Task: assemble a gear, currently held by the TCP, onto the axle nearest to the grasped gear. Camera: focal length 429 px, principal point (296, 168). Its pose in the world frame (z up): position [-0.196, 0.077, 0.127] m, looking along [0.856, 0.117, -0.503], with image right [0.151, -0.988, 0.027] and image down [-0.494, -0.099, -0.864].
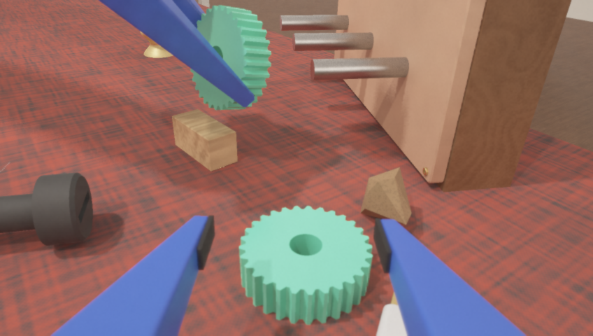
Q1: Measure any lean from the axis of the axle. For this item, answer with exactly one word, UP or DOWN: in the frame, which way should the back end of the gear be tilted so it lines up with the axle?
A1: DOWN
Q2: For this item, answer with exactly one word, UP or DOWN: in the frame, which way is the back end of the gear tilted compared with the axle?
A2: UP
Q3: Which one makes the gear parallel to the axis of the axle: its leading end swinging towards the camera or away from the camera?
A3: Towards
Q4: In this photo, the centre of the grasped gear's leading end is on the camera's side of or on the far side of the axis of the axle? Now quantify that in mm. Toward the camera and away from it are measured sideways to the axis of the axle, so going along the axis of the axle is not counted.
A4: Can't tell exactly from this view: probably between 10.0 mm to the camera's side and 2.0 mm to the far side. I'd look again from closer, or from another side.
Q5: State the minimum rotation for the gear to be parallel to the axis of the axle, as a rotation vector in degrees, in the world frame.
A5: [-12, -4, -31]
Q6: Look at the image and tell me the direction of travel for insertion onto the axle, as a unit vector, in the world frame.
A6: [0.32, -0.95, 0.00]
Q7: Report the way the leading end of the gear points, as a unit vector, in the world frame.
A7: [0.75, -0.62, -0.22]
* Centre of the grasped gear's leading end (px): (239, 60)
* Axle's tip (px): (312, 69)
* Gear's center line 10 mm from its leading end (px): (224, 59)
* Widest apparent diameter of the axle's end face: 21 px
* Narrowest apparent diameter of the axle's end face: 4 px
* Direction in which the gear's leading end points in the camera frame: [0.72, -0.12, 0.68]
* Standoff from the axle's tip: 40.6 mm
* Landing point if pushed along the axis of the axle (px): (313, 58)
